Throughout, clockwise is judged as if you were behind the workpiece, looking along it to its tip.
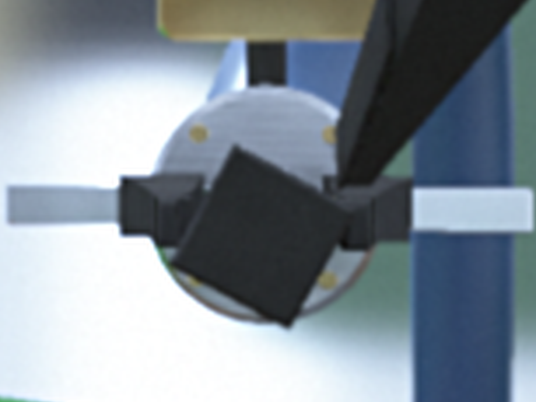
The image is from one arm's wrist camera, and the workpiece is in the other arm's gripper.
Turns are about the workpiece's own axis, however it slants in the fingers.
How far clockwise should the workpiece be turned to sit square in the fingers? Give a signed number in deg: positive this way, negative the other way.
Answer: 28
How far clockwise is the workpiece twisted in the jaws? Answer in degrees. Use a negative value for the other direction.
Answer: -28
